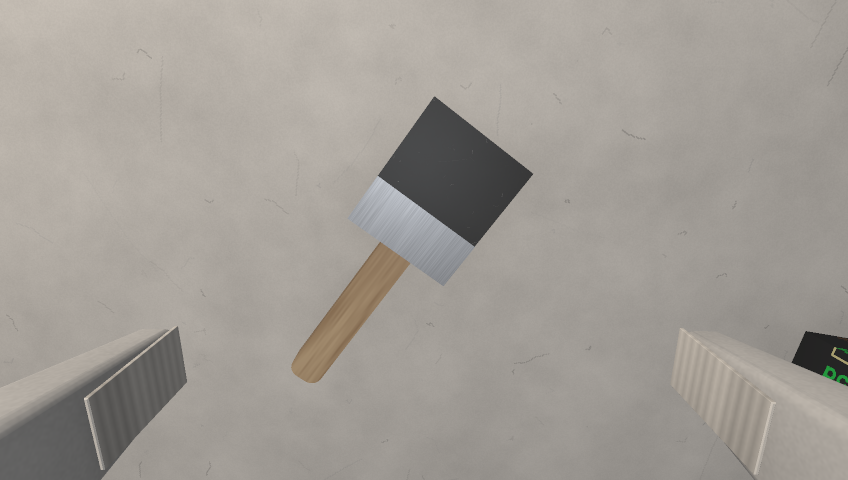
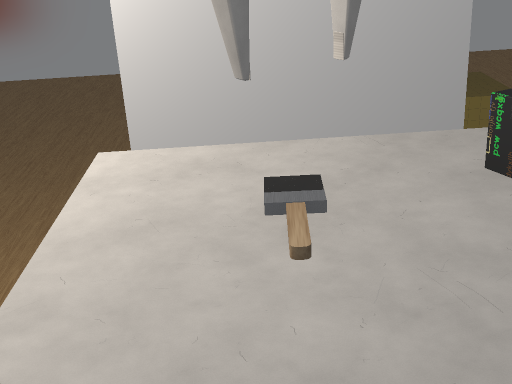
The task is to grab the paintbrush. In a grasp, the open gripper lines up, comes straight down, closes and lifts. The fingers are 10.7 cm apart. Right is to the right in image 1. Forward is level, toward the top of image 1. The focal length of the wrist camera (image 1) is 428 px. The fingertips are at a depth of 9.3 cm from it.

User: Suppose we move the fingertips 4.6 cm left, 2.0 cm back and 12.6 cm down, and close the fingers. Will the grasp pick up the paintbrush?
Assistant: No.

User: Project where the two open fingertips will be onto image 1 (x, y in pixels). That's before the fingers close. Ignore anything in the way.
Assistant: (235, 262) and (442, 263)
